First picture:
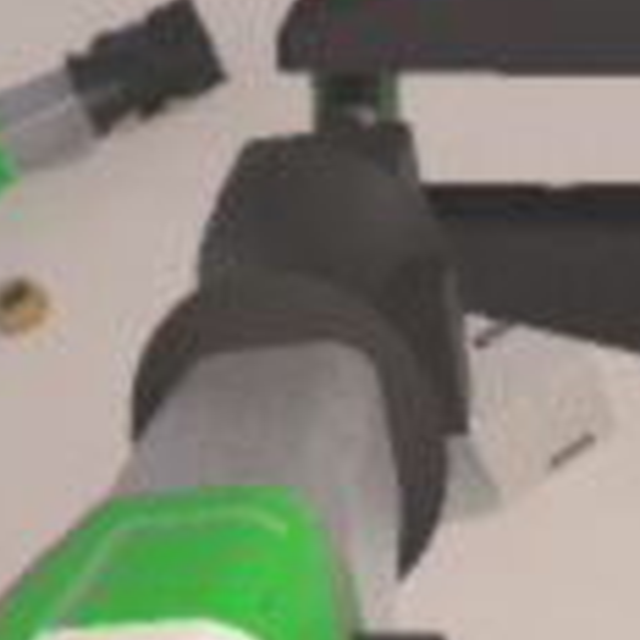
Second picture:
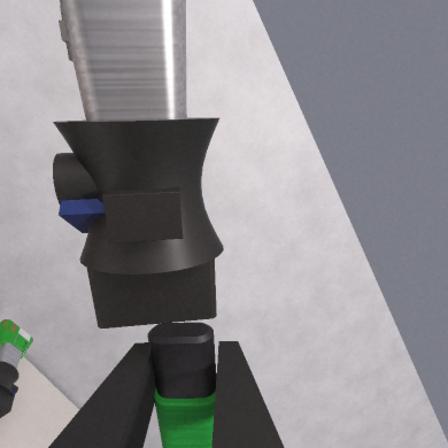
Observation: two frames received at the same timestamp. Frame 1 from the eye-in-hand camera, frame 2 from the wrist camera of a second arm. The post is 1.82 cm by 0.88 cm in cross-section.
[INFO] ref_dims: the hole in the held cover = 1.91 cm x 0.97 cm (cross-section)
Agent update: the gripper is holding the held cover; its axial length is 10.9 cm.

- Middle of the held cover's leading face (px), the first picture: (347, 249)
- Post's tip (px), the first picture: (350, 183)
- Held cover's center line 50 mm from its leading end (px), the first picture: (280, 475)
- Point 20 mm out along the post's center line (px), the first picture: (346, 252)
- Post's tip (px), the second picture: (180, 329)
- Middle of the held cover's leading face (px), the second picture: (159, 305)
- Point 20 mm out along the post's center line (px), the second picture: (173, 264)
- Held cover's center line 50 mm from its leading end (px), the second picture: (137, 96)
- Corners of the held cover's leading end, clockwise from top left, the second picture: (109, 293), (210, 285), (217, 319), (96, 330)
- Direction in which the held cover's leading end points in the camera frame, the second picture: [0.02, 0.92, 0.39]
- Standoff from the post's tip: 7.9 mm
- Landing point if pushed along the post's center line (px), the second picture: (163, 329)
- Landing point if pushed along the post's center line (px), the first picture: (349, 222)
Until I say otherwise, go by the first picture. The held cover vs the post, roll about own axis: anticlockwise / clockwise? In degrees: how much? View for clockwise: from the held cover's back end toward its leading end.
Anticlockwise, 9 degrees
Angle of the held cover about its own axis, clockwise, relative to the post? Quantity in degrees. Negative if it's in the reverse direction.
-9
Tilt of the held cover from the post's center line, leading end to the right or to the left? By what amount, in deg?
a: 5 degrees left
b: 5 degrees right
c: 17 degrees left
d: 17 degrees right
b
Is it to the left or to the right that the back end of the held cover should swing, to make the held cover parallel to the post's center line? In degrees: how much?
Right, 5 degrees
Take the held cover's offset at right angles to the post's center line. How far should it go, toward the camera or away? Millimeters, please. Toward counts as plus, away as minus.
+4.8 mm
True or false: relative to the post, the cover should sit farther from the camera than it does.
False
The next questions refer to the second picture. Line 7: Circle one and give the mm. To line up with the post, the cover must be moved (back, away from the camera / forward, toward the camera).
Forward, toward the camera, 1.4 mm
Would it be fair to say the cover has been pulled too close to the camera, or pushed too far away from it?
pushed
